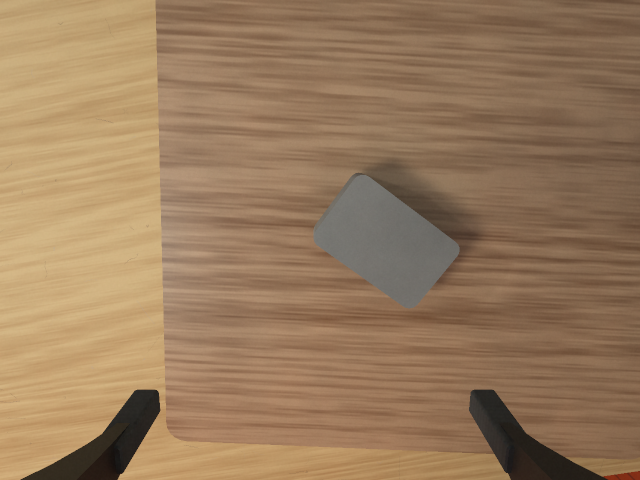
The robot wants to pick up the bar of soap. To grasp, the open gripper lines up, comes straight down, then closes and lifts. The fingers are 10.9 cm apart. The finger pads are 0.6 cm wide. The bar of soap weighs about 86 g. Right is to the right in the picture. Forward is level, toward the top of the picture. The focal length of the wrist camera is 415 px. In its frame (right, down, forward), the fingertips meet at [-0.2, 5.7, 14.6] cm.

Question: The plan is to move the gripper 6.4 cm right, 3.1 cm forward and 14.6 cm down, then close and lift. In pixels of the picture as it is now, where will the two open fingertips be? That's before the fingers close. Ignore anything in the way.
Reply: [329, 232] and [488, 233]

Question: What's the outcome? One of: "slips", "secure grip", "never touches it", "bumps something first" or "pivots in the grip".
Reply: bumps something first

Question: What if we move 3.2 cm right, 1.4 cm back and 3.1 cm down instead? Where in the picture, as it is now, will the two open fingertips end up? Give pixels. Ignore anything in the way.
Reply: [264, 386] and [515, 386]

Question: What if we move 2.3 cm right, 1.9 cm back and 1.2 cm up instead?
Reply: [219, 471] and [544, 471]

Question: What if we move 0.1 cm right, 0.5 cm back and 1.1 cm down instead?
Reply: [175, 396] and [461, 396]

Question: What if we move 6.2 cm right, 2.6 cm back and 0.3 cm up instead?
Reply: [337, 470] and [639, 470]
